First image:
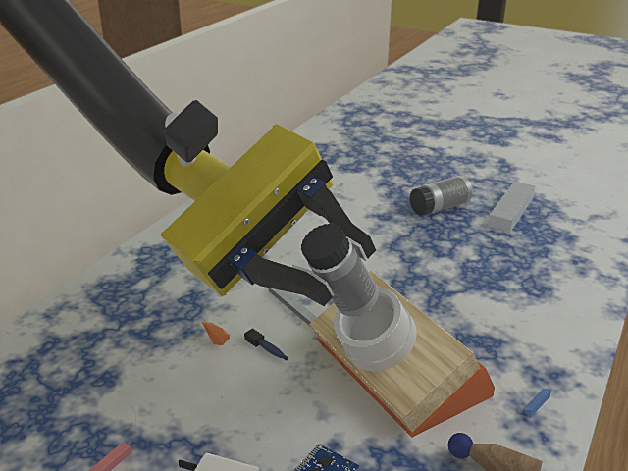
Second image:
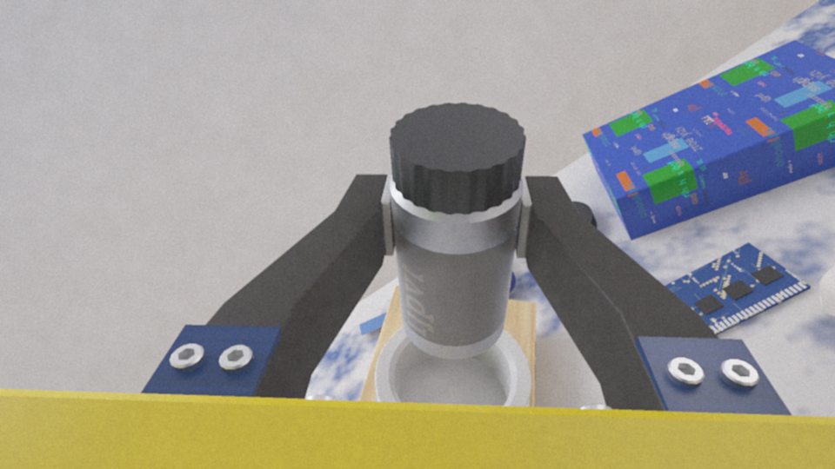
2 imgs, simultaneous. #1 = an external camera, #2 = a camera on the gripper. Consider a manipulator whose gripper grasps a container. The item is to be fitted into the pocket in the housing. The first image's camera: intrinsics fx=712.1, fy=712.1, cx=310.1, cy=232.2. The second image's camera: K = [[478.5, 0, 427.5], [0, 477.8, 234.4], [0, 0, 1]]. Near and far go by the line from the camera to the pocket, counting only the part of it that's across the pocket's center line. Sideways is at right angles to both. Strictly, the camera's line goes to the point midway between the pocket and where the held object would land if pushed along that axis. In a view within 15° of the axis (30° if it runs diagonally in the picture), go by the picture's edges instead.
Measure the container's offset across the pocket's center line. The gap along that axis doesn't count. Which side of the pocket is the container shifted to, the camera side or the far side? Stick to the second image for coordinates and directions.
The far side, 3.4 mm.
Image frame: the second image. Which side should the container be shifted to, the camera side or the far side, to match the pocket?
The camera side, 3.4 mm.
